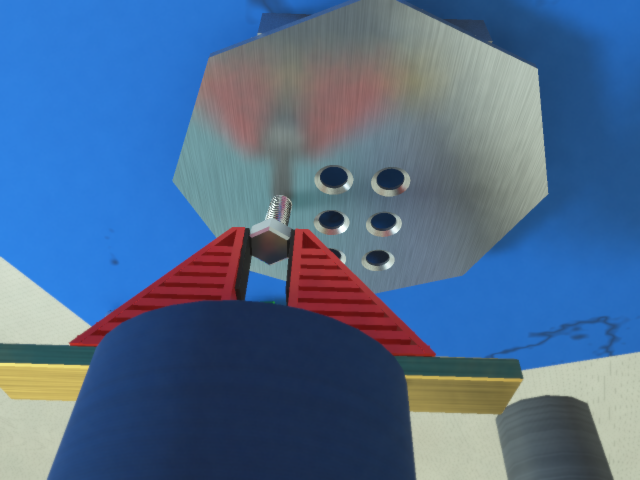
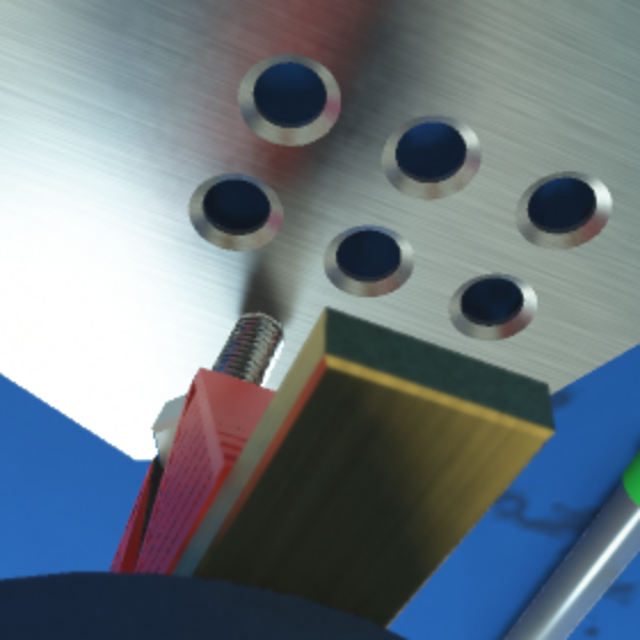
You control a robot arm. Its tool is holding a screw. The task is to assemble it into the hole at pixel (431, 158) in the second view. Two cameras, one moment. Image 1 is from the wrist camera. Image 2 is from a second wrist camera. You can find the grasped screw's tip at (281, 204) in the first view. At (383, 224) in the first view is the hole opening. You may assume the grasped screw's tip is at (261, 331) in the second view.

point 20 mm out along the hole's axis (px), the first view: (387, 266)
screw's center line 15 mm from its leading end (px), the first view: (275, 226)
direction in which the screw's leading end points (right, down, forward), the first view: [0.07, -0.53, 0.85]
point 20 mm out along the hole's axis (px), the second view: (438, 253)
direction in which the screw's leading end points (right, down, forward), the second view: [0.28, -0.66, 0.70]
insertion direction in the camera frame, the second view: [0.02, -0.73, 0.68]
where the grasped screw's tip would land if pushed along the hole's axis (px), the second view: (261, 326)
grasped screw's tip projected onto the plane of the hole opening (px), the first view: (281, 202)
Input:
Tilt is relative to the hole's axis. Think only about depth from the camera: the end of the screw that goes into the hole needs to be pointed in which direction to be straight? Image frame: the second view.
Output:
Toward the camera
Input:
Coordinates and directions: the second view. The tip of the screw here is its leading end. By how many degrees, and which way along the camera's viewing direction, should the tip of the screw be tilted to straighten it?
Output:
4° toward the camera
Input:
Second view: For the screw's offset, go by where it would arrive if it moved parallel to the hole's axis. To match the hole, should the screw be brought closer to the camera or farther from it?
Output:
Closer
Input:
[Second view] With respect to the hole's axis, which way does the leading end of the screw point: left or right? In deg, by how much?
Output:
15 deg right
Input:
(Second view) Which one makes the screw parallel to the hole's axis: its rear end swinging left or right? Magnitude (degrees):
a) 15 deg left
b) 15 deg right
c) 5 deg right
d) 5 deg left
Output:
b
